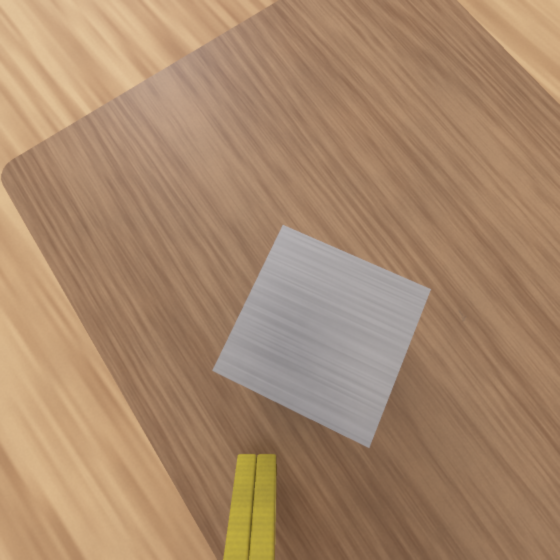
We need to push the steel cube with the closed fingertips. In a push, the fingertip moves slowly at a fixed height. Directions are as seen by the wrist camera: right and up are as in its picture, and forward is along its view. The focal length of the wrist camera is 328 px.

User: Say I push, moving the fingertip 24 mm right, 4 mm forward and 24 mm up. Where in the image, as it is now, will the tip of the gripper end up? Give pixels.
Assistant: [329, 383]

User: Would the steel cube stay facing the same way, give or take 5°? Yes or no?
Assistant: No
